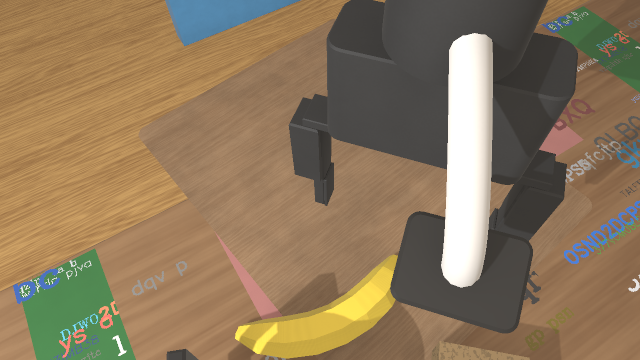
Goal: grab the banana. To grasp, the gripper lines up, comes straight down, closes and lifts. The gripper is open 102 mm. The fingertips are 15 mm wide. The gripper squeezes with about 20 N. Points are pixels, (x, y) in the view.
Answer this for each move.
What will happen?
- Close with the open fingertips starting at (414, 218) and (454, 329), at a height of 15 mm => The fingers miss it, and close on air.
